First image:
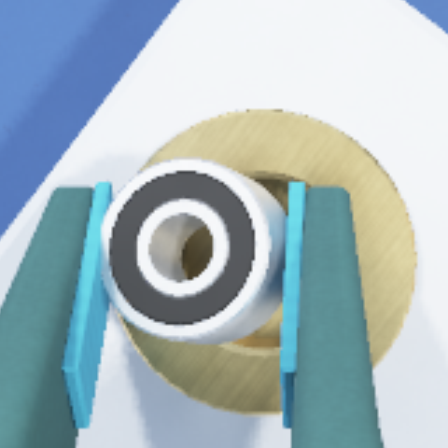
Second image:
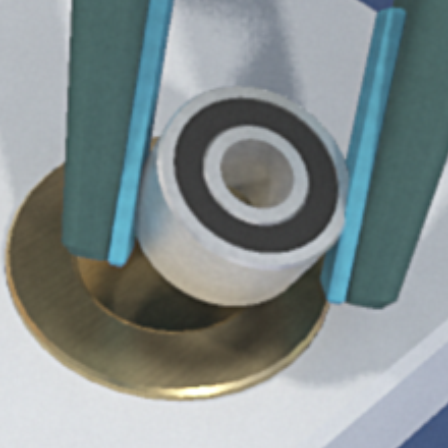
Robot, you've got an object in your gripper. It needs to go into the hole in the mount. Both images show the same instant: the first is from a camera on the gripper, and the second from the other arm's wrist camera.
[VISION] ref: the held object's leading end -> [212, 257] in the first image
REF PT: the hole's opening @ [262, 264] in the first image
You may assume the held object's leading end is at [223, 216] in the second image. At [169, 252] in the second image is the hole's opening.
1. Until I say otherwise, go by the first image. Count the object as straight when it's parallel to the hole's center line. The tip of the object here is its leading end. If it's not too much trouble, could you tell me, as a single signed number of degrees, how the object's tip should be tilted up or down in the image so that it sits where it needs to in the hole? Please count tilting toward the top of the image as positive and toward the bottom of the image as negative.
+11.6°

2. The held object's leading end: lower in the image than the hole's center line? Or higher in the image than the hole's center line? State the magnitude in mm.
higher, 2 mm

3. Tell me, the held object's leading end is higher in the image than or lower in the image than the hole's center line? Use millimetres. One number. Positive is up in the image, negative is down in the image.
2

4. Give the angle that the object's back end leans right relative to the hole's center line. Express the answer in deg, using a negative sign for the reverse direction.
-14.3

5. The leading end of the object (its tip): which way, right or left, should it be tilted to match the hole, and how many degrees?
Left, 14.3°
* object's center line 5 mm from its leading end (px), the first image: [195, 252]
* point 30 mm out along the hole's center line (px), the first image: [240, 297]
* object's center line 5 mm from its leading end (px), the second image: [241, 193]
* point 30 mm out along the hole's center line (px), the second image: [201, 20]
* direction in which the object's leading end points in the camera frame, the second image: [-0.21, 0.36, 0.91]
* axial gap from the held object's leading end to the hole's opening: 9 mm
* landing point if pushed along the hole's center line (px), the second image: [212, 271]
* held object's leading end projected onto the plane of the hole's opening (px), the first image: [219, 250]
